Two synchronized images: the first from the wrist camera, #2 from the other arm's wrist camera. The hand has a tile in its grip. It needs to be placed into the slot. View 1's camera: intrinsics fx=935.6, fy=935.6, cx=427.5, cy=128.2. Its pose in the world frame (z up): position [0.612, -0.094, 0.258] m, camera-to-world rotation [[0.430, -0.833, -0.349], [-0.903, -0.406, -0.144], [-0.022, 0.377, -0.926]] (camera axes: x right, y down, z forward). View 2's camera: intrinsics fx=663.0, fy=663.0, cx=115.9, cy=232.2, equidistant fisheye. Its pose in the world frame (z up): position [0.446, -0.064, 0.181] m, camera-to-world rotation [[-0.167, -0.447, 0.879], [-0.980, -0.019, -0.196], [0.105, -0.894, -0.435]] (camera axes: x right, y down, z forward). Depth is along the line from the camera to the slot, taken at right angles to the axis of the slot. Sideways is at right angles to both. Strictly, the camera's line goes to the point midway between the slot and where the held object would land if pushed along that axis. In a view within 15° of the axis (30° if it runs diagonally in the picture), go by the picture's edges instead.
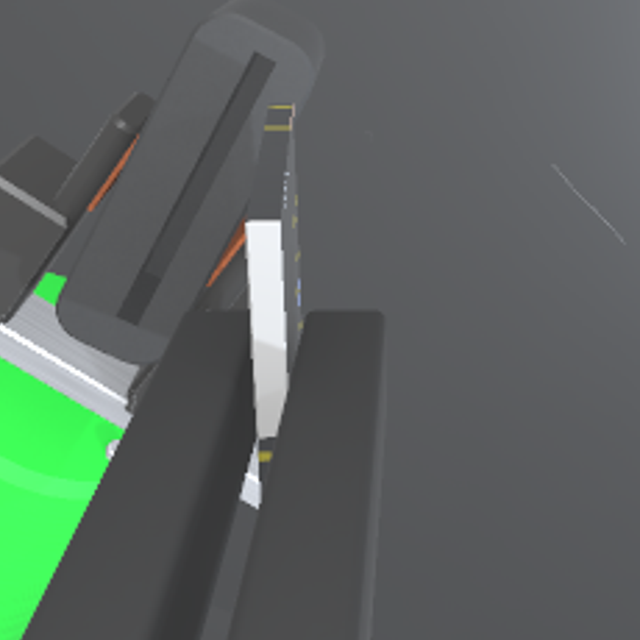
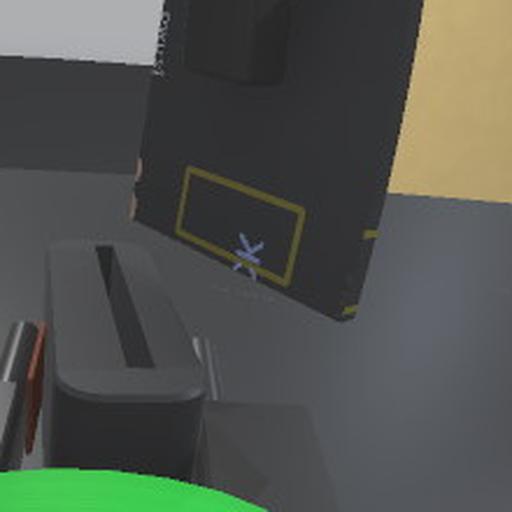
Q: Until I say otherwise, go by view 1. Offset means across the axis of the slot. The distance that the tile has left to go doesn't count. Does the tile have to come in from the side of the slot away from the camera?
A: Yes

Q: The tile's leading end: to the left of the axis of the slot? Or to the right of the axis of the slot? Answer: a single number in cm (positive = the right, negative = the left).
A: 1.74

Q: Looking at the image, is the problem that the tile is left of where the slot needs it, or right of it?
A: It's right of it.

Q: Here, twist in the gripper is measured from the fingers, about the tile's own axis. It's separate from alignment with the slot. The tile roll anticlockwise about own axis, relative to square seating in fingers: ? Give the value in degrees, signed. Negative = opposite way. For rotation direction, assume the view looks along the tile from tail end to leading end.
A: 0

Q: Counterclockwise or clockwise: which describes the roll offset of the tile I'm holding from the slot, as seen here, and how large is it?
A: Counterclockwise, 29°.

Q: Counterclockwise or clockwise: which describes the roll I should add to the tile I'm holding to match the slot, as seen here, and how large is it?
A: Clockwise, 29°.
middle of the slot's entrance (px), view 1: [193, 193]
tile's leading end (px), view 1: [287, 259]
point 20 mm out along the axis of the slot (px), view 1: [165, 238]
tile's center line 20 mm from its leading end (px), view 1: [283, 319]
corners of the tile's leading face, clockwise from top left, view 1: [269, 104], [292, 103], [304, 399], [282, 401]
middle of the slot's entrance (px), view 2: [118, 294]
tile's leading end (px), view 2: [227, 262]
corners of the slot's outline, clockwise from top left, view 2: [94, 245], [113, 246], [155, 368], [126, 368]
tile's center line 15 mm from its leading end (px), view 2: [244, 174]
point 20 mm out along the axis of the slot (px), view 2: [128, 174]
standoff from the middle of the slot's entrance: 0.62 cm
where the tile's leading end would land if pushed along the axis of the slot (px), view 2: [222, 297]
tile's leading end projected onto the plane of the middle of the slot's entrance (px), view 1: [291, 244]

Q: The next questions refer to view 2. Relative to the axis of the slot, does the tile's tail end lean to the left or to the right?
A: right

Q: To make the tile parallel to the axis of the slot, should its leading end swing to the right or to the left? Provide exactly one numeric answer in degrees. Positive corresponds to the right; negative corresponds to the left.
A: 4

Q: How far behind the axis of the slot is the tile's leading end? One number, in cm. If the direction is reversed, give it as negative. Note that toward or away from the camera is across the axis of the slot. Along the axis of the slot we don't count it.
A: 0.37

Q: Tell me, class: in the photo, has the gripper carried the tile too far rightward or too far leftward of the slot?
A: It has carried it too far rightward.
